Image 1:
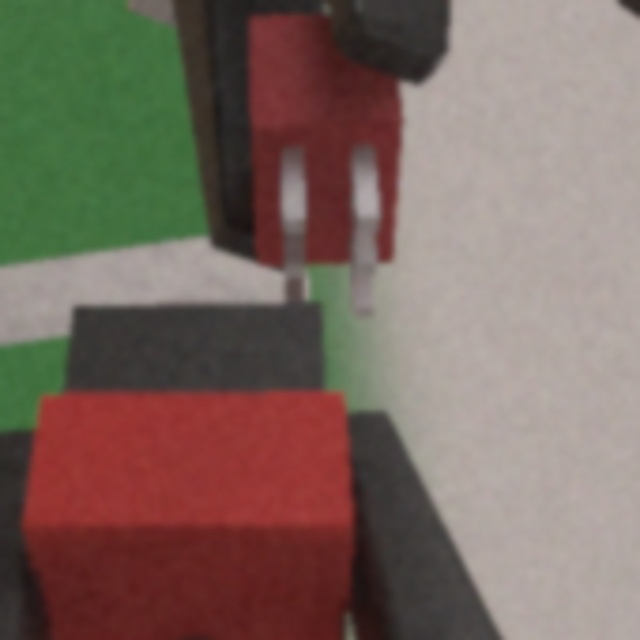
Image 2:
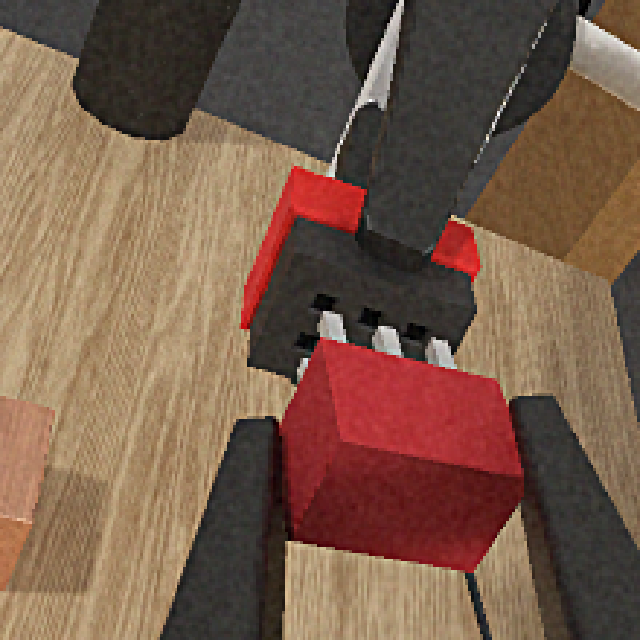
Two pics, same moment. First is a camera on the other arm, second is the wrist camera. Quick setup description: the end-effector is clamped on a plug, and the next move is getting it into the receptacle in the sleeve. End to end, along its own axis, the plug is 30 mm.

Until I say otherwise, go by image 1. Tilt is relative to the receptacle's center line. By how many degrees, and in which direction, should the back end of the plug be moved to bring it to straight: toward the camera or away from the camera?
8°, away from the camera
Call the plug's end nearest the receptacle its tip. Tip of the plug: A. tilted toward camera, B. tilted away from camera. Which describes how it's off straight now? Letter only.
B
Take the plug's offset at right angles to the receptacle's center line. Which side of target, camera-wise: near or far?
Far.
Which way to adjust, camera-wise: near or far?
Near.
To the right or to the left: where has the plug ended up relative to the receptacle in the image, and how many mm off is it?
To the right, 13.6 mm
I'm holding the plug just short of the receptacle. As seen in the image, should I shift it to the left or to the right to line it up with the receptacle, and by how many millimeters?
To the left, 13.6 mm
